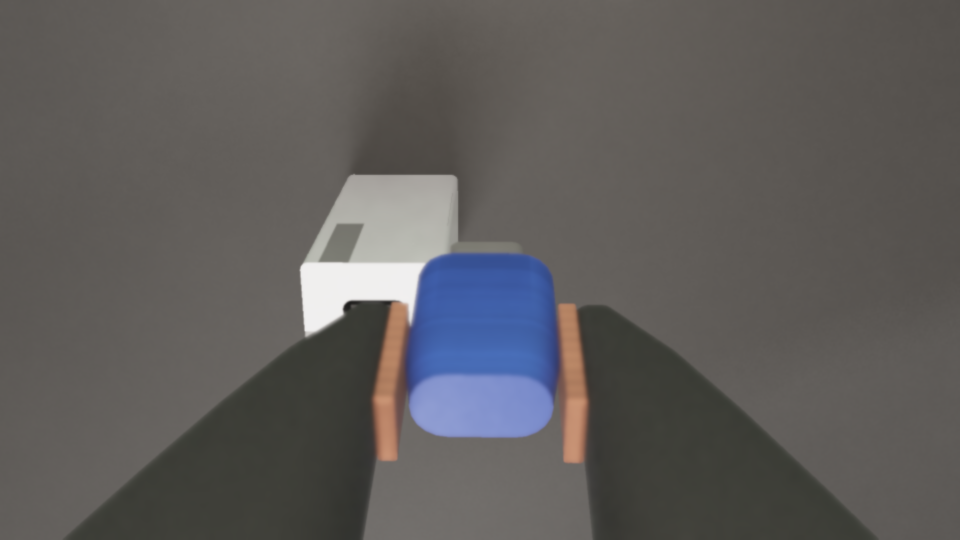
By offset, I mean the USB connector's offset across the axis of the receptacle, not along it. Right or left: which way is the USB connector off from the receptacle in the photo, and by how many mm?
Right, 12.2 mm
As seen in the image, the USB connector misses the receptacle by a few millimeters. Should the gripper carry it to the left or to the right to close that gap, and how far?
To the left, 12.2 mm
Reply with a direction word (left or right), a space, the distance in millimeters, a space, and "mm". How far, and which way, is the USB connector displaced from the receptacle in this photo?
right 12.2 mm
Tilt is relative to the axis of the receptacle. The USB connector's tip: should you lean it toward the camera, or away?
away
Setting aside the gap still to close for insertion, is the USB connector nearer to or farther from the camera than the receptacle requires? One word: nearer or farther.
nearer
